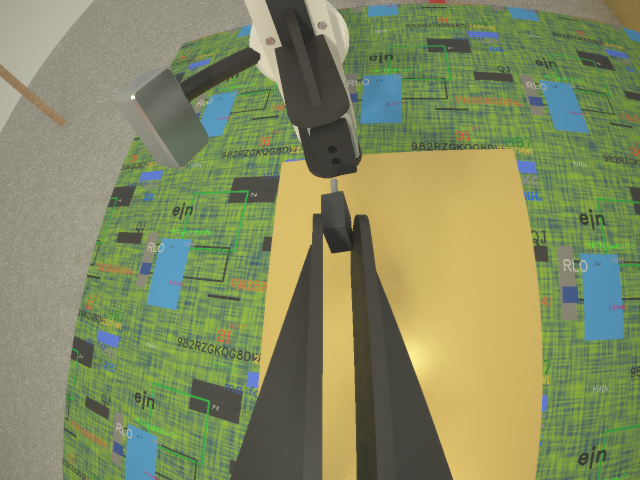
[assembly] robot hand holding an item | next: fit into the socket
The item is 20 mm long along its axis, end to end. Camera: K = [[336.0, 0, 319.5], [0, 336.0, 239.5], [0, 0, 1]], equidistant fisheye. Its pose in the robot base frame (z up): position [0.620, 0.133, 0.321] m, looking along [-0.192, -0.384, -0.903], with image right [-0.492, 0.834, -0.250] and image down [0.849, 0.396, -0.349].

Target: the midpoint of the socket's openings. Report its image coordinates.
[334, 156]
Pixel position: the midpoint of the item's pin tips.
[335, 187]
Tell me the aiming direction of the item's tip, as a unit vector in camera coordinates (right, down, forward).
[0.00, -0.79, 0.62]
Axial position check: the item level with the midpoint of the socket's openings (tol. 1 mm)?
no
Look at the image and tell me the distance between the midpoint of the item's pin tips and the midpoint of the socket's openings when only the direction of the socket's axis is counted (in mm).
14.7
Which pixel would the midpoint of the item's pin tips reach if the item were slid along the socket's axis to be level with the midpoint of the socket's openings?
[334, 156]
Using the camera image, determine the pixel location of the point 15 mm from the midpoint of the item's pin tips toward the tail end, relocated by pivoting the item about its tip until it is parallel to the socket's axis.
[337, 225]
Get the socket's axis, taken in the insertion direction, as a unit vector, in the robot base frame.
[-0.79, -0.54, -0.28]
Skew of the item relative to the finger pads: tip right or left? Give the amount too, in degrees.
0°
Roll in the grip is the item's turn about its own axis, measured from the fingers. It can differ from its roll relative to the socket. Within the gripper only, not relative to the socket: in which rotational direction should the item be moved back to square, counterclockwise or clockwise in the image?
Clockwise
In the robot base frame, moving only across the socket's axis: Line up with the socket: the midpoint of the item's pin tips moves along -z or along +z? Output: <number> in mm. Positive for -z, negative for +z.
-0.2
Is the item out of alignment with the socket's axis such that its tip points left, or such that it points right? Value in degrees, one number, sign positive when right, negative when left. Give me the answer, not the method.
0
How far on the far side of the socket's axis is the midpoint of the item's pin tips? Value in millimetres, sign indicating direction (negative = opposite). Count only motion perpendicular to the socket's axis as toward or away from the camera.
0.2
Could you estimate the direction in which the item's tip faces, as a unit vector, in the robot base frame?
[-0.79, -0.55, -0.28]
